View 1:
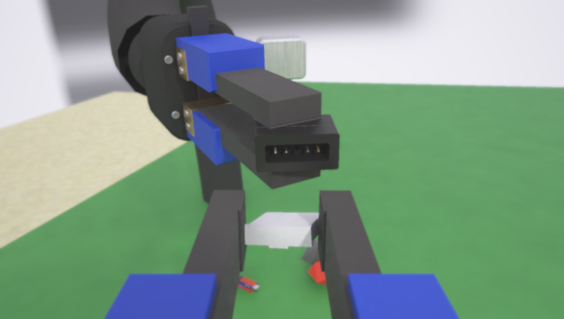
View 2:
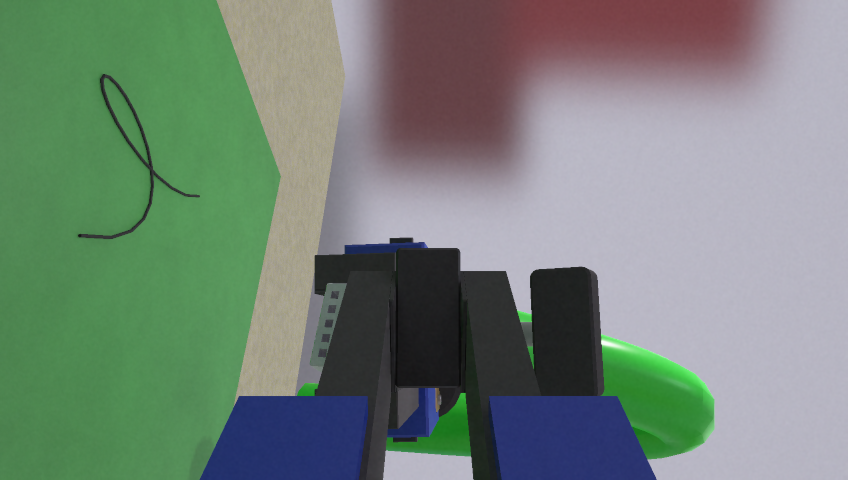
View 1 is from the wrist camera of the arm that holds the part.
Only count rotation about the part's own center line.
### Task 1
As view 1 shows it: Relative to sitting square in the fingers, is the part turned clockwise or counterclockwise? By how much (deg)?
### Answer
counterclockwise, 4°
